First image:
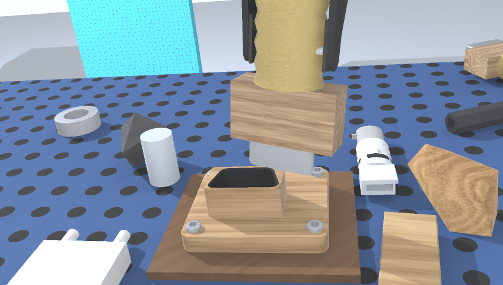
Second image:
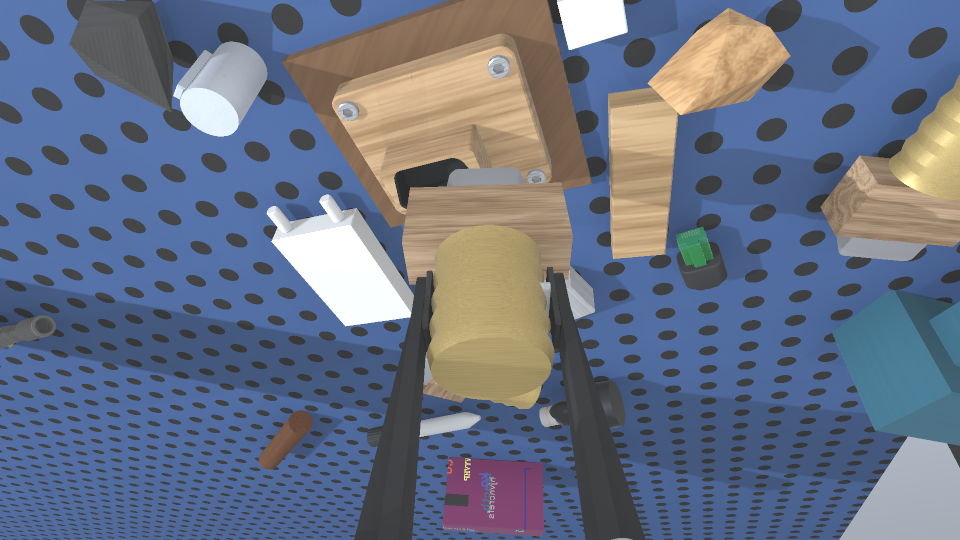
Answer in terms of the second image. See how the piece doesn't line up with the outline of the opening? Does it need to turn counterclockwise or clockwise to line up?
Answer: counterclockwise

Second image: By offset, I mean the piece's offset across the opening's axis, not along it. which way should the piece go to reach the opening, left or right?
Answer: left

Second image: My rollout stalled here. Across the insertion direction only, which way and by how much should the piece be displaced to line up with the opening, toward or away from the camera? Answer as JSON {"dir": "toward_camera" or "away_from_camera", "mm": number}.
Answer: {"dir": "away_from_camera", "mm": 7.9}

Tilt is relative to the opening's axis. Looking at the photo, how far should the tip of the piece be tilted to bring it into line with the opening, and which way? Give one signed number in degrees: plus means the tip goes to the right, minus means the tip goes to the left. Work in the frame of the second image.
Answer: 3°

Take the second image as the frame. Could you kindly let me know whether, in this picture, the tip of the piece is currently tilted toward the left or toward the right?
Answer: The tip is tilted toward the left.

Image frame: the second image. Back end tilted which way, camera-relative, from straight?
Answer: Toward the camera.

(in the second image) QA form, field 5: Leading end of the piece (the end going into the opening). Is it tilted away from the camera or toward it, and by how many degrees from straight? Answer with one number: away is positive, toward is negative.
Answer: 7°
